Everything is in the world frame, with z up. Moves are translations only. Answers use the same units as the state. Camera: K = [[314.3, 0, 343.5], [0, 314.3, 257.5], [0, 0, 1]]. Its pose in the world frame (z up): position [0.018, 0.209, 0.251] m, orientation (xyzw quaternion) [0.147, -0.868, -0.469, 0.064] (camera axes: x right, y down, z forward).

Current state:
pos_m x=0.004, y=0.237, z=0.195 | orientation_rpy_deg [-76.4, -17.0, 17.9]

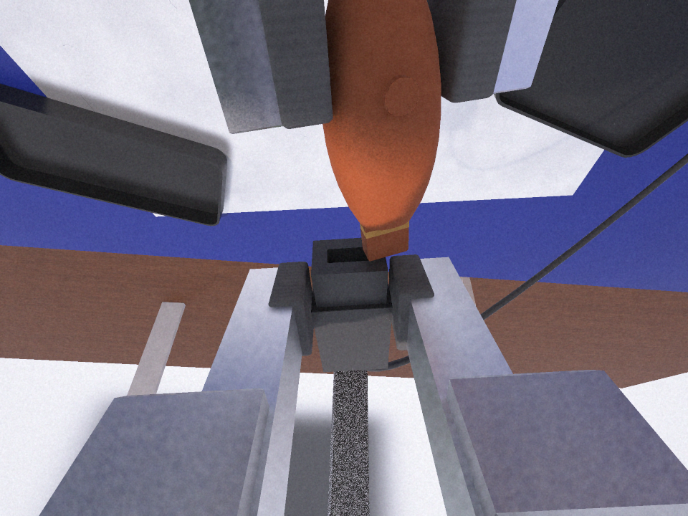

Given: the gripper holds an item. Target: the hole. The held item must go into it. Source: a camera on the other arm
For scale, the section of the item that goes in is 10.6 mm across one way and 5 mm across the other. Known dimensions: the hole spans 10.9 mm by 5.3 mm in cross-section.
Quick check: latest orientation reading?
[-76.4, -17.0, 17.9]

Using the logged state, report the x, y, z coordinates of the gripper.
x=0.004, y=0.237, z=0.195
